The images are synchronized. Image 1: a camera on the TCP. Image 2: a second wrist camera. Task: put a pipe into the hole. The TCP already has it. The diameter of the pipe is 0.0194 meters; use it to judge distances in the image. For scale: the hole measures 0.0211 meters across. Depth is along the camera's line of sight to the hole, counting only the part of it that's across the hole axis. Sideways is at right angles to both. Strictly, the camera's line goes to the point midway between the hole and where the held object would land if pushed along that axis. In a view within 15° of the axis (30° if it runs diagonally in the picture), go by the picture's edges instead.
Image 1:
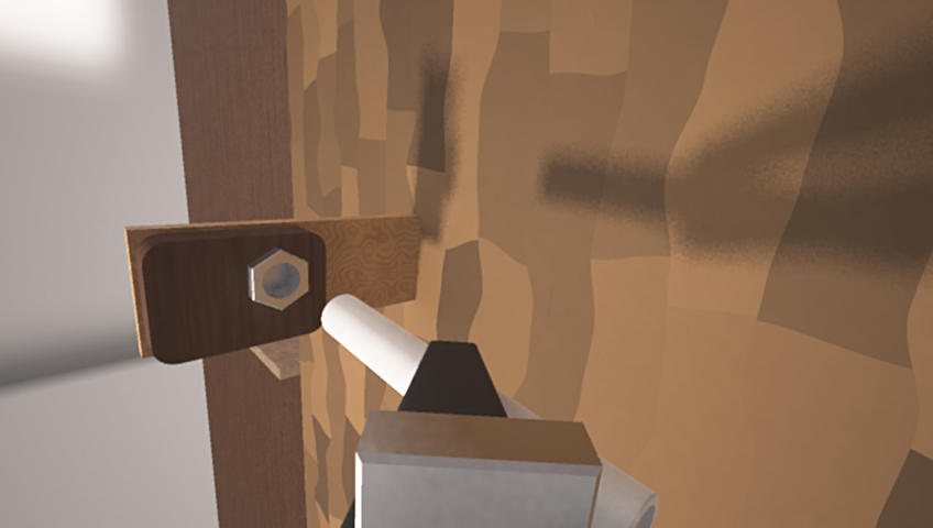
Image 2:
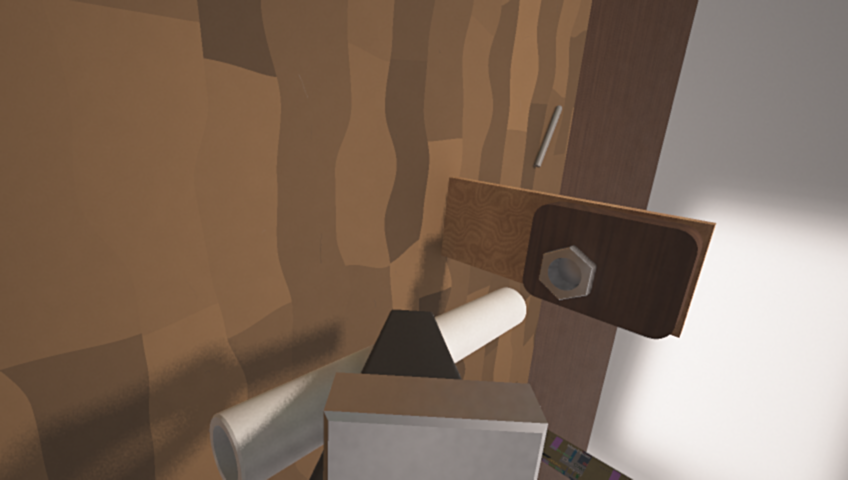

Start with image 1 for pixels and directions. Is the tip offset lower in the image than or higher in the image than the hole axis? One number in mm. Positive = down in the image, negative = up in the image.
-2.3
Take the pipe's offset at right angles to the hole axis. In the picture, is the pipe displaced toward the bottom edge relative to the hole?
No
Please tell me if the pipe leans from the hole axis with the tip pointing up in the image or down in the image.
Up
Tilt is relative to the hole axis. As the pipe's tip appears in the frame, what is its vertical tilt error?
Tip tilted up
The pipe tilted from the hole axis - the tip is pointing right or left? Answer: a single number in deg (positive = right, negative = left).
0
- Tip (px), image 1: [342, 314]
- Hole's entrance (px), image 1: [281, 280]
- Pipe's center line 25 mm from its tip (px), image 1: [371, 336]
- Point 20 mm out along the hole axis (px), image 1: [296, 291]
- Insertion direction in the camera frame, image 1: [-0.67, -0.25, 0.70]
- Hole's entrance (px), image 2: [564, 274]
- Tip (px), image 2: [508, 306]
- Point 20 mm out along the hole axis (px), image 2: [551, 281]
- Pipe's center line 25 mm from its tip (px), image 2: [481, 320]
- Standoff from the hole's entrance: 66.3 mm
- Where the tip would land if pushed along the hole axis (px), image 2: [559, 276]
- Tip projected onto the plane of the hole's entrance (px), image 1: [286, 275]
